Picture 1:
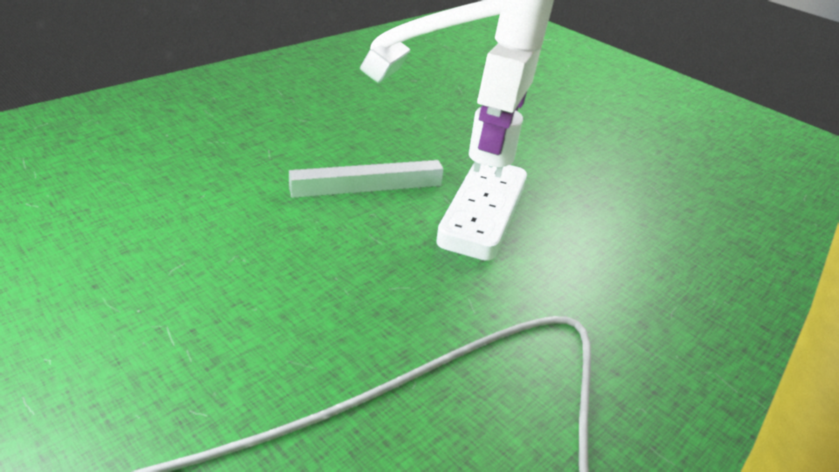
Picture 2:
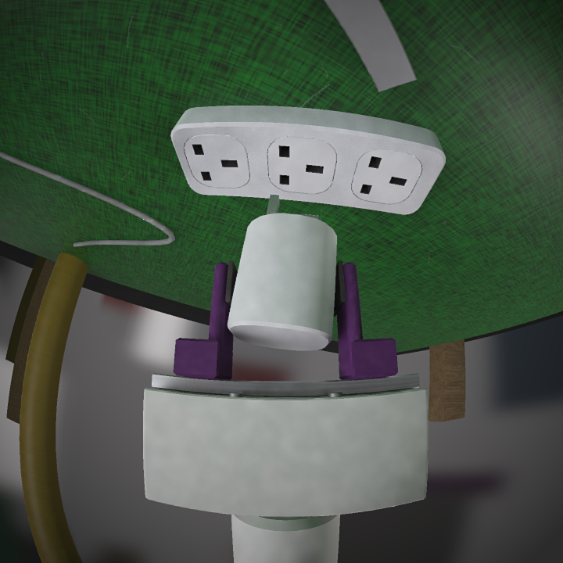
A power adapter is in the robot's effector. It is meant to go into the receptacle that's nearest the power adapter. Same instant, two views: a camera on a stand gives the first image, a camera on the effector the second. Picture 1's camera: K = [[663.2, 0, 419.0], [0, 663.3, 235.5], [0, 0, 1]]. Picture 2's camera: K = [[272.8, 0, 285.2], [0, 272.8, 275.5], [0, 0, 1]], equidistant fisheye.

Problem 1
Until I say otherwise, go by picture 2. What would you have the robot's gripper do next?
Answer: It's lined up and straight, so guide it straight in.
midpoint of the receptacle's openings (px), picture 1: [484, 198]
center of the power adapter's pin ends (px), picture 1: [489, 169]
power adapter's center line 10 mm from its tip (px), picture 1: [491, 161]
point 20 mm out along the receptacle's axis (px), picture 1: [487, 181]
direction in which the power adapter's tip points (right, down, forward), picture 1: [-0.09, 0.79, 0.60]
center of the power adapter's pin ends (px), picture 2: [295, 215]
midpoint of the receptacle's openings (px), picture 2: [301, 167]
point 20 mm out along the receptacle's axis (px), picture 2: [298, 193]
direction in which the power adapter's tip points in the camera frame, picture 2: [0.12, -0.90, 0.42]
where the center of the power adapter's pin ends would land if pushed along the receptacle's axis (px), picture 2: [301, 167]
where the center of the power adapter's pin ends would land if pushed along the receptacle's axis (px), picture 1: [484, 198]
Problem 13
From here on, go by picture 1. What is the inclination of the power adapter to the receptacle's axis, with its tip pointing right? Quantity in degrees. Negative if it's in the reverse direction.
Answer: 0.0
